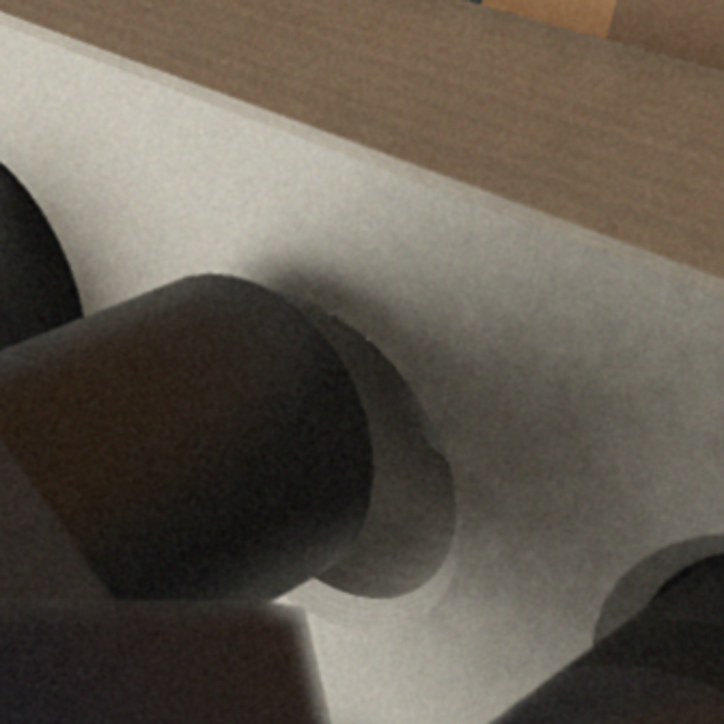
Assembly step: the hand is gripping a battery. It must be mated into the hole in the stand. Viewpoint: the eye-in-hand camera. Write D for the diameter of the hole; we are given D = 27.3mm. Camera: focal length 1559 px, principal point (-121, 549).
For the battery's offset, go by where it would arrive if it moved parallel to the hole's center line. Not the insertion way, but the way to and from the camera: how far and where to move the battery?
4.2 mm farther from the camera

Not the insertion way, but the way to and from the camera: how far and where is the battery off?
4.2 mm too close to the camera

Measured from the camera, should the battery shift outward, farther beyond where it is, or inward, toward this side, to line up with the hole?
Outward

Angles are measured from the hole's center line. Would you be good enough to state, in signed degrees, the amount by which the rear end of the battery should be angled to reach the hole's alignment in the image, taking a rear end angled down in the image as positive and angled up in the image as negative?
+2°

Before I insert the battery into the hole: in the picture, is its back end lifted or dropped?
Lifted

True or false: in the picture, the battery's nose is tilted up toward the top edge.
False

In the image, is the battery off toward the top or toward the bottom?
Top

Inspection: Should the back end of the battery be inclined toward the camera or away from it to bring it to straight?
The back end should be inclined 8° away from the camera.
